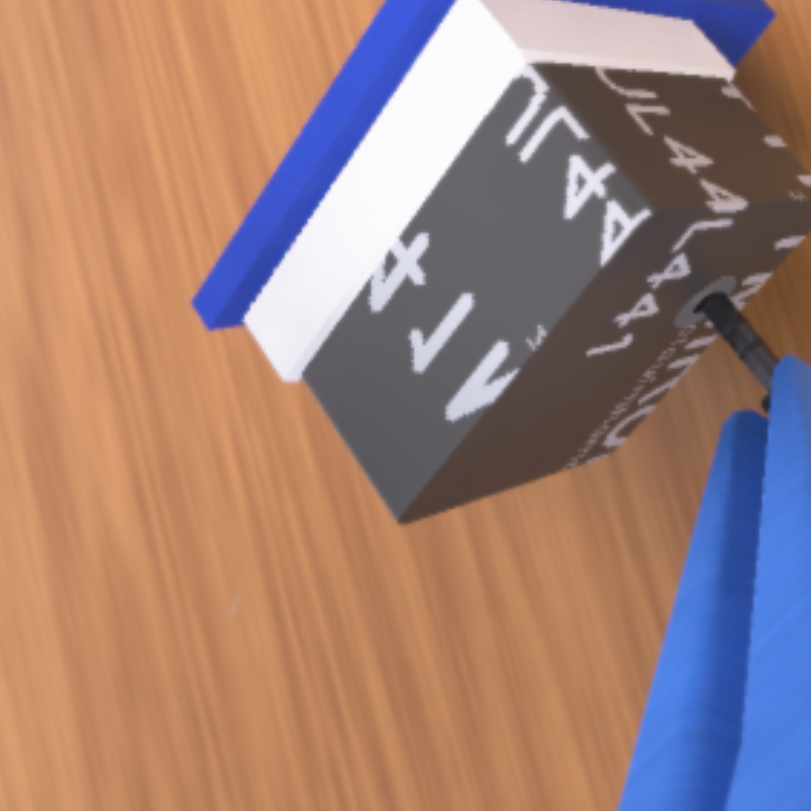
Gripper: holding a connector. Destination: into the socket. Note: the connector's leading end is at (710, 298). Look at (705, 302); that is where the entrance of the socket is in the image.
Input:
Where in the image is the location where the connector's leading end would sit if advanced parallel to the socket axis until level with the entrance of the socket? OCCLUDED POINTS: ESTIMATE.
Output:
(710, 297)
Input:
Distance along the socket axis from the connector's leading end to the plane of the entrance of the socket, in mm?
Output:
0 mm
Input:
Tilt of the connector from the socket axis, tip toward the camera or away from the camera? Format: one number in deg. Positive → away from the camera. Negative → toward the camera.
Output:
0
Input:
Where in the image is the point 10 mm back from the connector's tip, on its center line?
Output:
(761, 361)
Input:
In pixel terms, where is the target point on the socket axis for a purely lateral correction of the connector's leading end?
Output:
(706, 303)
